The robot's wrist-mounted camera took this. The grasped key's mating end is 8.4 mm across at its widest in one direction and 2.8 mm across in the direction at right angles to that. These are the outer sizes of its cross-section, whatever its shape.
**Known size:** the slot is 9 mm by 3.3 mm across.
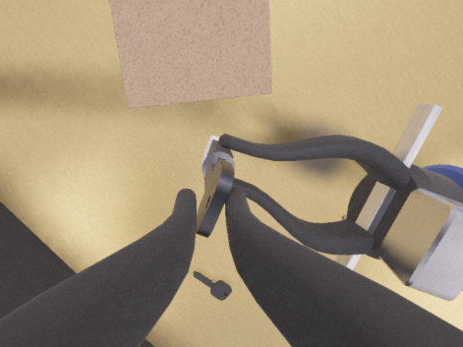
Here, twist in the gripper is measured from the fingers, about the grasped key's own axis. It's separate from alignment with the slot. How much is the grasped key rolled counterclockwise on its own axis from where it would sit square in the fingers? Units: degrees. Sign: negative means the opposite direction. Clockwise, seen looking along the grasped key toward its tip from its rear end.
-22
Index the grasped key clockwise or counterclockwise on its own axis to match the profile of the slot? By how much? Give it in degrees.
2° counterclockwise
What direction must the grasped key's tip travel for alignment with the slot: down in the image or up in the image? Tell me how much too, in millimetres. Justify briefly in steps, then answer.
Tip at [211, 165], slot at [218, 168]
Gap along the axis ≈ 1.3 mm
Pushed straight in, it lands at [211, 165]
Its miss has a component of 3.3 px up in the image
Scale that way ≈ 2.27 px/mm
Offset = 3.3 / 2.27 = 1.5 mm
Answer: 1.5 mm down
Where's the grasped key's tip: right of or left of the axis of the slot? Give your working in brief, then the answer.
Tip at [211, 165], slot at [218, 168]
Gap along the axis ≈ 1.3 mm
Pushed straight in, it lands at [211, 165]
Its miss has a component of 7.4 px left
Scale that way ≈ 2.33 px/mm
Offset = 7.4 / 2.33 = 3.2 mm
Answer: Left
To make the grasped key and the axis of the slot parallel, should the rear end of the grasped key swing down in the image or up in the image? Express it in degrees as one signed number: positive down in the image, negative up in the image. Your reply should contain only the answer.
-1
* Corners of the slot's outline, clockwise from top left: [218, 157], [225, 159], [218, 179], [211, 176]
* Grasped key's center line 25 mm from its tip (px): [212, 182]
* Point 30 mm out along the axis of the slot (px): [222, 188]
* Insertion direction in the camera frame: [-0.01, -0.31, 0.95]
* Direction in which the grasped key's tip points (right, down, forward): [0.00, -0.32, 0.95]
